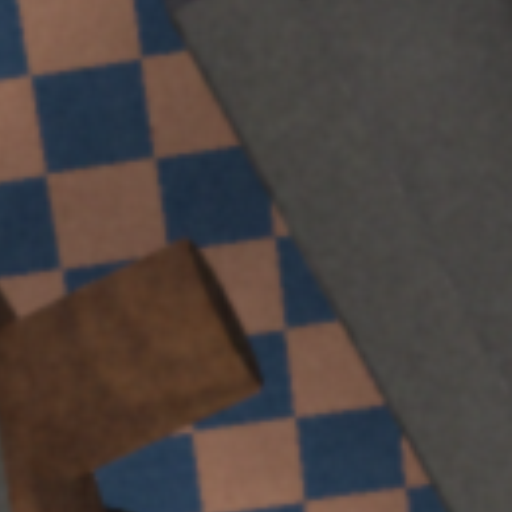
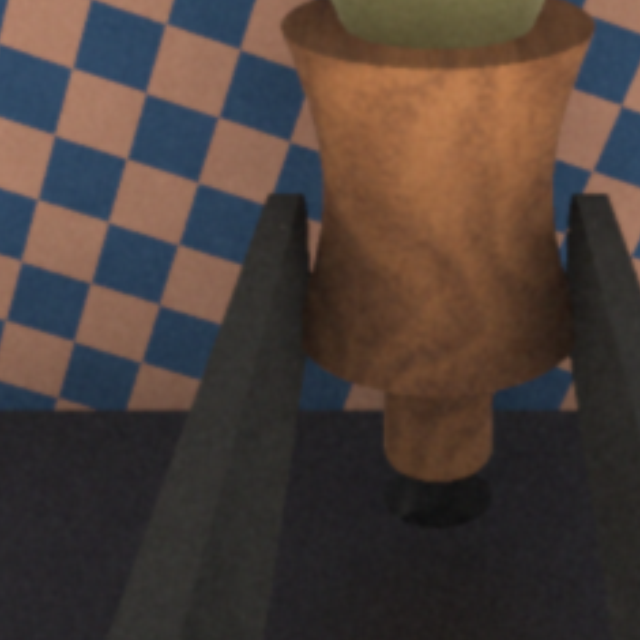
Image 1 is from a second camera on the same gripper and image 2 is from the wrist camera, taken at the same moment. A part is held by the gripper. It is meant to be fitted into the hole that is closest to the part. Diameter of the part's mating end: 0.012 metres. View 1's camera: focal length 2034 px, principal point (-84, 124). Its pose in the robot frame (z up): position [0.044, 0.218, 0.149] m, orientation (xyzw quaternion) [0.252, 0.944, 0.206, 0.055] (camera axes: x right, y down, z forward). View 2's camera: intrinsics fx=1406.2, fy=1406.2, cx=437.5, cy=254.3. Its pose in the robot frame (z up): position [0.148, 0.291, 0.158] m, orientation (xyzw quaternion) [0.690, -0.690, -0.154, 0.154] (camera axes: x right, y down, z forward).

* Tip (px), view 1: (225, 312)
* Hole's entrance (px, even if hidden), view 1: (327, 231)
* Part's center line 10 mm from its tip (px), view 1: (99, 373)
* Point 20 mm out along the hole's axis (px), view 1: (78, 352)
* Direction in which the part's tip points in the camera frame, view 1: [0.87, -0.45, -0.21]
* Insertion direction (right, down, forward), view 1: [0.87, -0.45, -0.21]
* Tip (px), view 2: (438, 452)
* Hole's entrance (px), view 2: (437, 495)
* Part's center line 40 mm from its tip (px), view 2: (438, 115)
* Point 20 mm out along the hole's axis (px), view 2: (437, 346)
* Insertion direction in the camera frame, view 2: [0.00, 0.90, 0.43]
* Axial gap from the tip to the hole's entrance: 8.6 mm
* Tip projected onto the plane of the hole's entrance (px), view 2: (438, 515)
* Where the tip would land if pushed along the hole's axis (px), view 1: (338, 258)
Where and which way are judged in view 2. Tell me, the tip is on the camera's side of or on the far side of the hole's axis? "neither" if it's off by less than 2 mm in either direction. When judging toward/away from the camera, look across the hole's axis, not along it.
Camera's side
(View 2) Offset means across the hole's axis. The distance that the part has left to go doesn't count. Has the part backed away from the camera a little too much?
No
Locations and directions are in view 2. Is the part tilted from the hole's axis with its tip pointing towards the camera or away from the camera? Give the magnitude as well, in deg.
0°
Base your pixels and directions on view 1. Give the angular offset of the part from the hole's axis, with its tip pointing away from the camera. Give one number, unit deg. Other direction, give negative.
0
